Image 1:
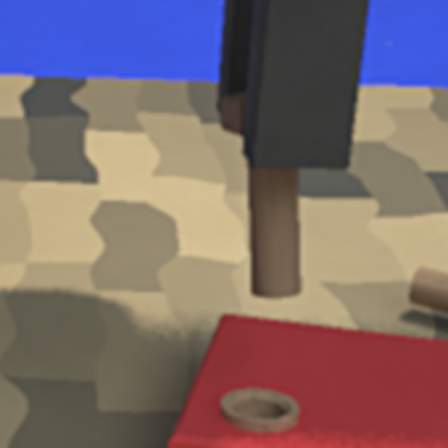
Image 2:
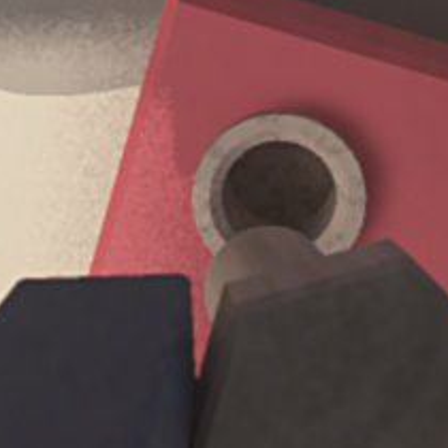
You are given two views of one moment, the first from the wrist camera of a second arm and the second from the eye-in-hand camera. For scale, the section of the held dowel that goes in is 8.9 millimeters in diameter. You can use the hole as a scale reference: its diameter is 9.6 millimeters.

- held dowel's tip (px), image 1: [276, 292]
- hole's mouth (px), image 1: [259, 405]
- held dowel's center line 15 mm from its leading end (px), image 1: [273, 210]
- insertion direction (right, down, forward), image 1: [-0.02, 0.91, 0.41]
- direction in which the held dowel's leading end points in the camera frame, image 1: [0.07, 0.96, 0.26]
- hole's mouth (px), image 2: [279, 199]
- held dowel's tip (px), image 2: [268, 289]
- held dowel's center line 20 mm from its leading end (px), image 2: [313, 357]
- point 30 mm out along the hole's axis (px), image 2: [266, 307]
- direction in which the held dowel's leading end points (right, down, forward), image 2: [-0.18, -0.08, 0.98]
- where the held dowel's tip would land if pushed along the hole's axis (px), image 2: [277, 211]
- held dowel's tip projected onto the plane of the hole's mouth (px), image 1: [265, 405]
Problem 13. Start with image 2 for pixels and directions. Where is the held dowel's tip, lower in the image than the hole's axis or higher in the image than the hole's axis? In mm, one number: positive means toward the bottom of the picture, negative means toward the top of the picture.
1.0
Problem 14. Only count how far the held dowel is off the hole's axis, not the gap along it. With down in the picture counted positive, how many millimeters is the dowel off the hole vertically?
1.0 mm
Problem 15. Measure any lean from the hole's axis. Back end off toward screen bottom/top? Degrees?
Toward screen top, 5°
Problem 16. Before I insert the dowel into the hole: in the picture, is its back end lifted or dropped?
Lifted
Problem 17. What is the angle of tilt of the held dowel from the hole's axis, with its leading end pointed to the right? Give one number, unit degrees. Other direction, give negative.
-9
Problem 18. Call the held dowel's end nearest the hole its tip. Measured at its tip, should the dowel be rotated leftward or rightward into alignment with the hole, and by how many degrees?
Rightward, 9°
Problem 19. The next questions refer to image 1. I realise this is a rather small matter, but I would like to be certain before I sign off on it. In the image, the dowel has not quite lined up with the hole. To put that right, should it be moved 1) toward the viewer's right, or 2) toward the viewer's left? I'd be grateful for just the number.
2
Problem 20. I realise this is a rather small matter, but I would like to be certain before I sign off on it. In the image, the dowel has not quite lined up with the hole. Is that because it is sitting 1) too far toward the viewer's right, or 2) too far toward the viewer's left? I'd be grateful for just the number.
1
